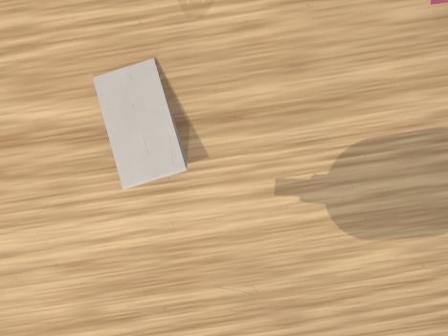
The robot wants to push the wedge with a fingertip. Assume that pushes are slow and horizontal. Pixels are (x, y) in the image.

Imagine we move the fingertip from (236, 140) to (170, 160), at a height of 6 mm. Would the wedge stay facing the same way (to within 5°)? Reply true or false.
false
